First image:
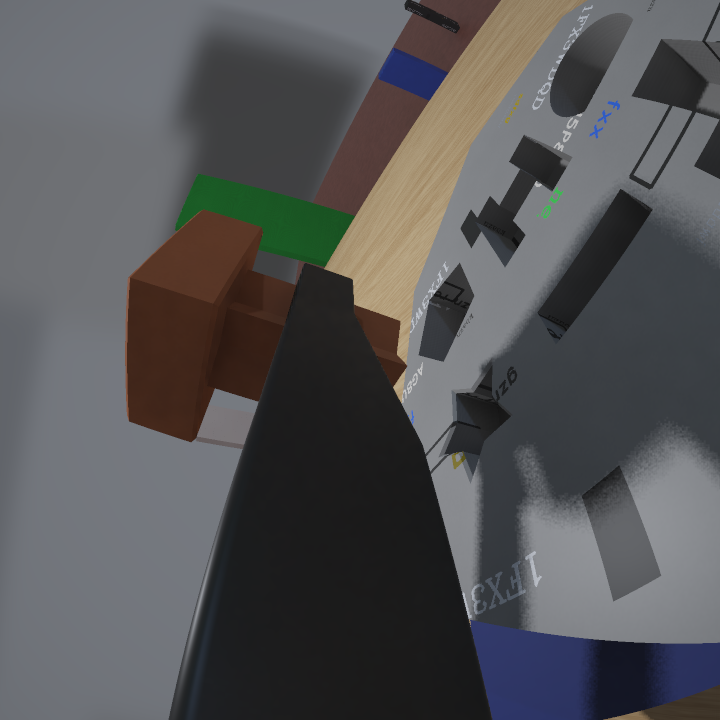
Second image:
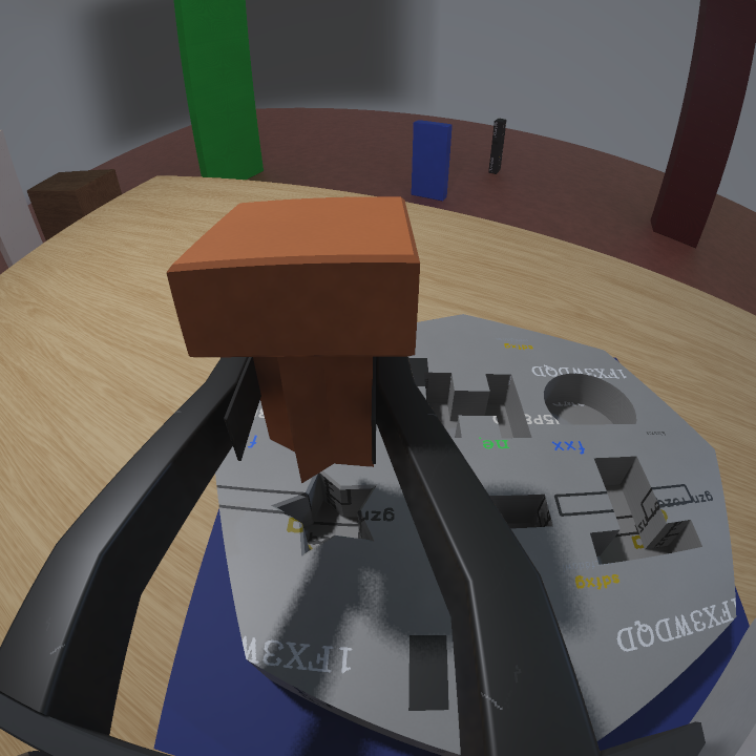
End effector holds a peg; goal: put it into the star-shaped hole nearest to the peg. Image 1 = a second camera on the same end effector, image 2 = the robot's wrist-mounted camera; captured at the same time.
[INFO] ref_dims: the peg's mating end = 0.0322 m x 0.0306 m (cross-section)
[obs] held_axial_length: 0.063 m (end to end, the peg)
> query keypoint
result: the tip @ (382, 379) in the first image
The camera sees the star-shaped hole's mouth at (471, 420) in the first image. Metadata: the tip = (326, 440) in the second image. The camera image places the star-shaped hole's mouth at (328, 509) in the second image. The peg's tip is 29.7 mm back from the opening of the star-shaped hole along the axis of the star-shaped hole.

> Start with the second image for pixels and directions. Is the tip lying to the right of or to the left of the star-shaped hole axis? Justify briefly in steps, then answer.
Tip at (326, 440), star-shaped hole at (328, 509)
Gap along the axis ≈ 29.7 mm
Pushed straight in, it lands at (334, 500)
Its miss has a component of 7.5 px to the right
Scale that way ≈ 2.96 px/mm
Offset = 7.5 / 2.96 = 2.5 mm
Final answer: Right
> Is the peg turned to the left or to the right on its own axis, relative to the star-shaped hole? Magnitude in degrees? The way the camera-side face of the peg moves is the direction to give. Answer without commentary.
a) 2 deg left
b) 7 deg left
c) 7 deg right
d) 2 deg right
d
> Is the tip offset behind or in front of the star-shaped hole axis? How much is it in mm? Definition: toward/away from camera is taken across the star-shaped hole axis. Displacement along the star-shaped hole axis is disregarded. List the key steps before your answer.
The second image: tip at (326, 440), star-shaped hole at (328, 509)
The first image: tip at (382, 379), star-shaped hole at (471, 420)
Let g be the gap along the axis, d the offset away from the second image's camera, and s the offset to the right in the second image
s ≈ 2.5 mm
In the second image it looks 19.8 mm out along the axis: 0.57 g + 0.82 d - 0.01 s = 19.8
In the first image it looks 26.4 mm out along the axis: 0.86 g + 0.45 d - 0.25 s = 26.4
Solving: g = 29.5 mm, d = 3.7 mm
Final answer: Behind, 3.7 mm
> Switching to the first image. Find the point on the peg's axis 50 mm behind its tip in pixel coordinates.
(205, 323)
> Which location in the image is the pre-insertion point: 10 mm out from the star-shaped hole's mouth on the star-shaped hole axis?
(442, 411)
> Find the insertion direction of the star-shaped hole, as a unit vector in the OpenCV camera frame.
[0.93, 0.29, 0.23]
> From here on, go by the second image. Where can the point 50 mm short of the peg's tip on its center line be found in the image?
(309, 279)
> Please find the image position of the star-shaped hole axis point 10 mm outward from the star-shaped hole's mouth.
(325, 491)
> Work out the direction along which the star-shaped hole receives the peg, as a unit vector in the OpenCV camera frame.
[0.00, 0.79, 0.61]
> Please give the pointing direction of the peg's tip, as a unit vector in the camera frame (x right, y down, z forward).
[0.00, 0.79, 0.61]
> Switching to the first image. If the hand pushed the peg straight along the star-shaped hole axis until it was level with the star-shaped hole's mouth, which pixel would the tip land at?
(471, 406)
